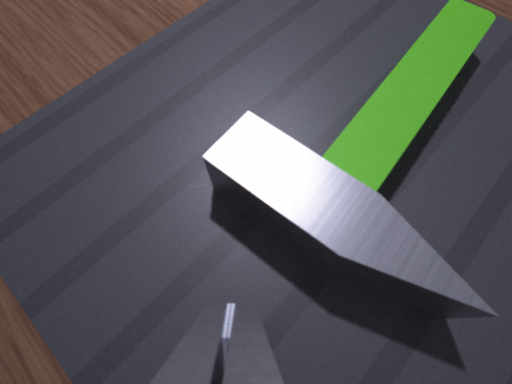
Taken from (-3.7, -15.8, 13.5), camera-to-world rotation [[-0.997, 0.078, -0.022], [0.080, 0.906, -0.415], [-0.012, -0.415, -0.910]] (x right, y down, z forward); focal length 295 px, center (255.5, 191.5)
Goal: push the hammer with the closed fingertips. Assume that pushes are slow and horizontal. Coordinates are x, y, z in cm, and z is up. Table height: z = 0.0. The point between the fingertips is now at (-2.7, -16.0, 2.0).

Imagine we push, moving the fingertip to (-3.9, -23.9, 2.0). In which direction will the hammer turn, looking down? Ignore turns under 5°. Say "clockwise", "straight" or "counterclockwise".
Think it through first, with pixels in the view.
The push goes from (232, 320) to (249, 137).
In the view, it goes mostly up.
The center of mass is at (320, 198). Projected to the push's height, it's at (322, 193).
The push's line passes left of the center of mass.
Pushing up, left of the center of mass, turns it clockwise.
Answer: clockwise

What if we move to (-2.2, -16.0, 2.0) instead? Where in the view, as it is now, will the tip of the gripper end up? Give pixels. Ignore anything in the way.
(218, 322)

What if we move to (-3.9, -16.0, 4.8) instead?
(268, 315)

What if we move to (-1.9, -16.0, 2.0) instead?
(210, 322)
